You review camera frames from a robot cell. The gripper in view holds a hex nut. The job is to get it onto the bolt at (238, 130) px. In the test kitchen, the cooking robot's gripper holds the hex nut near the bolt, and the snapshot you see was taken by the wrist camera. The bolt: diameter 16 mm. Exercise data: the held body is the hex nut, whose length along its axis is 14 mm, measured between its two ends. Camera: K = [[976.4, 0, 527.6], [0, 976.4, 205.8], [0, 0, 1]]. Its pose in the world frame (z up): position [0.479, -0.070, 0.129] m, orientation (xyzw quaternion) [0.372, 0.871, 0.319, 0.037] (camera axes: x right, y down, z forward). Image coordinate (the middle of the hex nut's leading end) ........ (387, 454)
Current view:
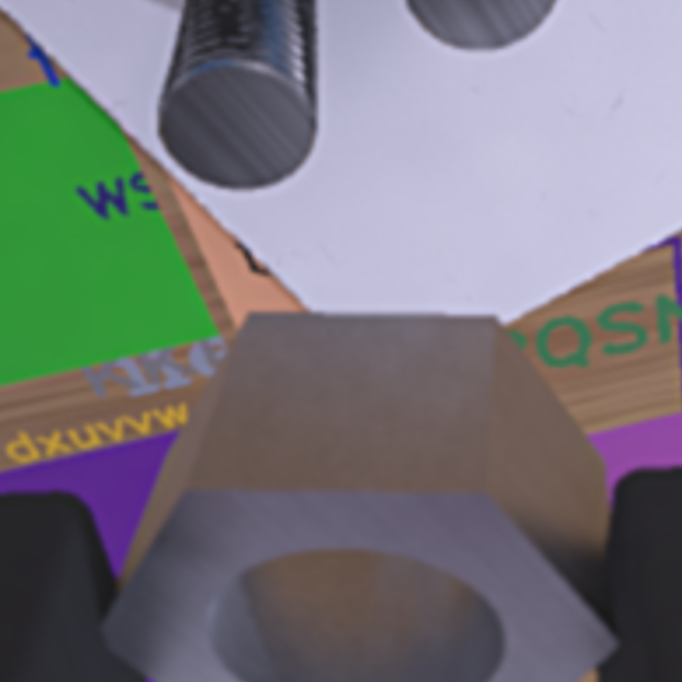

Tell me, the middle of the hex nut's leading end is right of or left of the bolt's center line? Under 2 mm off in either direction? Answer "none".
right
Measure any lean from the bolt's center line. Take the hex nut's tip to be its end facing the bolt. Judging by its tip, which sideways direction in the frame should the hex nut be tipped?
Left
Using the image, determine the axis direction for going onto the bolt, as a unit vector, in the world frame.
[0.00, 0.00, -1.00]
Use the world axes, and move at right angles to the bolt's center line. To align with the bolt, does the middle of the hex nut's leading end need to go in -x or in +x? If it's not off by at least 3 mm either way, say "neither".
+x
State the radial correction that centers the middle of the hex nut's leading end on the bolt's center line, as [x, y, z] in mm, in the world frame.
[8.5, -8.9, 0.0]
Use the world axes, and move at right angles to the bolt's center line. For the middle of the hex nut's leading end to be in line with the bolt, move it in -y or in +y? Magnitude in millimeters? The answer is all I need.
-y, 8.9 mm
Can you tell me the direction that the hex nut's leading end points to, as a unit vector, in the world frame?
[-0.11, 0.14, -0.98]
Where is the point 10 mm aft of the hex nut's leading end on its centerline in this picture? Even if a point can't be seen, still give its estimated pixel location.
(366, 584)
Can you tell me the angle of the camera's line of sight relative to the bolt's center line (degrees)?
32 deg
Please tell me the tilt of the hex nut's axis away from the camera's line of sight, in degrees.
49 deg
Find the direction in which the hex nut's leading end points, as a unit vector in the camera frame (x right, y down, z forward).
[0.00, -0.57, 0.82]
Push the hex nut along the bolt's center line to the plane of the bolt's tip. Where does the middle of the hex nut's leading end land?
(362, 125)
